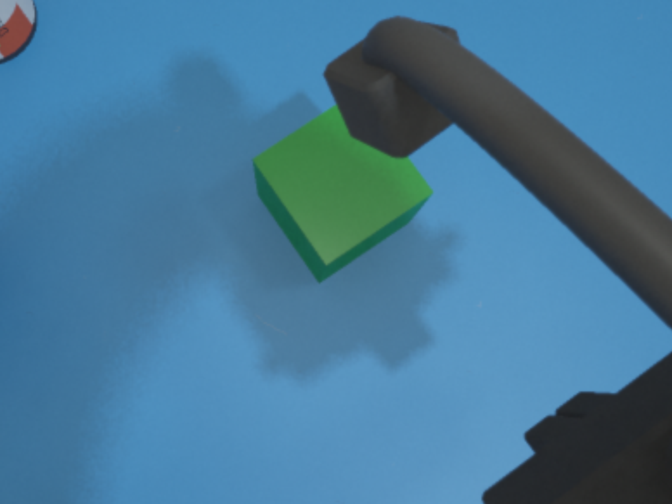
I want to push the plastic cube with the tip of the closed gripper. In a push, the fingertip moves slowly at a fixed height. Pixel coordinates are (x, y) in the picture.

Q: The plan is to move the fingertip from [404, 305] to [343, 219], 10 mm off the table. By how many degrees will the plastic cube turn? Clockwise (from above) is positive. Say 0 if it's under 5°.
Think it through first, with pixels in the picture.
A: In the picture, it goes mostly up.
The center of mass is at [337, 193]. Projected to the push's height, it's at [334, 204].
The push's line passes through the center of mass.
Pushing up, through the center of mass, slides it with almost no turn.
Answer: 0
